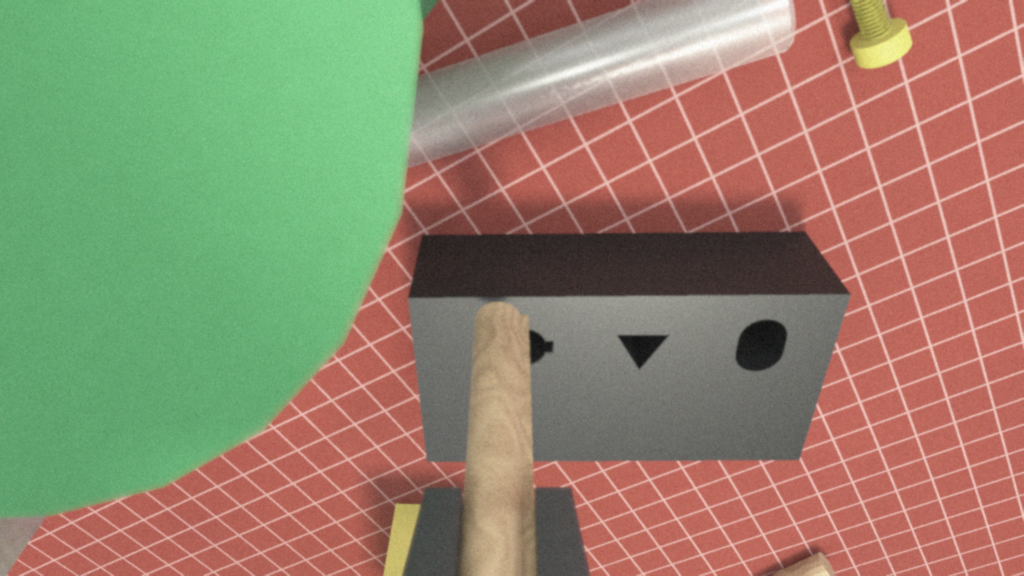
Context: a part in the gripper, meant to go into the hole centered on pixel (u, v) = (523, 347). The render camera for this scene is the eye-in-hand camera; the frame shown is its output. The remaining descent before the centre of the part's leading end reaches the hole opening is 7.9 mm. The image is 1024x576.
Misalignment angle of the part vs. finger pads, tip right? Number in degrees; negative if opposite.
0
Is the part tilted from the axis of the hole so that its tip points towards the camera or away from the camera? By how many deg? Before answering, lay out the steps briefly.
If it were straight, the part would be seen about 36° from end-on
It's seen about 40° from end-on
Its rear end leans 40 - 36 = 4° away from the camera, so its tip points towards the camera
=> towards, 4°
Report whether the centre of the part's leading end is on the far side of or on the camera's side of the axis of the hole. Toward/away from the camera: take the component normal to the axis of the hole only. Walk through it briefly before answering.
Tip at [498, 319], hole at [523, 347]
Gap along the axis ≈ 7.9 mm
Pushed straight in, it lands at [498, 295]
Its miss has a component of 51.8 px towards the camera
Scale that way ≈ 4.02 px/mm
Offset = 51.8 / 4.02 = 12.9 mm
=> camera's side
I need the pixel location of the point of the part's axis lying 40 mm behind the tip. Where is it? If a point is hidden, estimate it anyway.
[493, 505]
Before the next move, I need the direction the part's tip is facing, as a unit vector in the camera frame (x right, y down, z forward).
[0.00, -0.61, 0.79]
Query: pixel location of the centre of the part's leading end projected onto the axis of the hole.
[523, 372]
